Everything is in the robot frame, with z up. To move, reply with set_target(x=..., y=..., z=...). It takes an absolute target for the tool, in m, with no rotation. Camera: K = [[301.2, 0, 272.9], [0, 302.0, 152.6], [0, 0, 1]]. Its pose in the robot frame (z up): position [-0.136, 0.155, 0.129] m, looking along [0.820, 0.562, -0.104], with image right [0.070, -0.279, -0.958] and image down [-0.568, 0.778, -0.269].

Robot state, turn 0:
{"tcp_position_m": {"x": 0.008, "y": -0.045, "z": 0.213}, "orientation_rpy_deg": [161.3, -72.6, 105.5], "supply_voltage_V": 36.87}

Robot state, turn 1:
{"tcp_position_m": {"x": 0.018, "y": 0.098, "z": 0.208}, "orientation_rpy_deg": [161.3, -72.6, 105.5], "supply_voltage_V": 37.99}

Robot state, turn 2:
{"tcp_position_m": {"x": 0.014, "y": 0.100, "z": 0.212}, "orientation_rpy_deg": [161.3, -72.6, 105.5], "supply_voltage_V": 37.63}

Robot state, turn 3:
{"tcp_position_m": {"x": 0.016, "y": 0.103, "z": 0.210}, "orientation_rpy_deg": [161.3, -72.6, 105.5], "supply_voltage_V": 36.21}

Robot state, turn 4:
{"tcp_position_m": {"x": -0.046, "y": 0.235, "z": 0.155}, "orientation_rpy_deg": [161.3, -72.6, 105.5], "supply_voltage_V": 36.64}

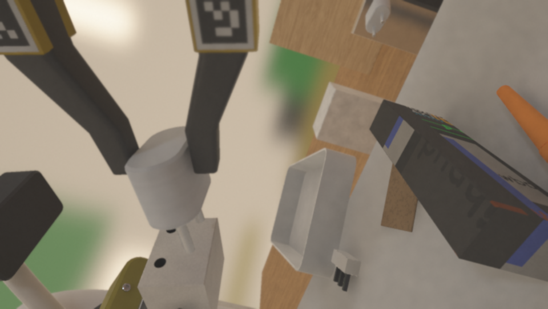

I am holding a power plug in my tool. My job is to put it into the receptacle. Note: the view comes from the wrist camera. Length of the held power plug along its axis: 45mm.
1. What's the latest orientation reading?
[161.3, -72.6, 105.5]
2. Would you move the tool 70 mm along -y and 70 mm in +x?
set_target(x=0.024, y=0.165, z=0.155)
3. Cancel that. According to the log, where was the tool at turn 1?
{"x": 0.018, "y": 0.098, "z": 0.208}
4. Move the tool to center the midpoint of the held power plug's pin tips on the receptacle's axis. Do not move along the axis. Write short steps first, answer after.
Now at {"x": -0.046, "y": 0.235, "z": 0.155}
Move by {"x": 0.001, "y": 0.005, "z": 0.015}
x: -0.046 + 0.001 = -0.045
y: 0.235 + 0.005 = 0.240
z: 0.155 + 0.015 = 0.170
So: set_target(x=-0.045, y=0.240, z=0.170)
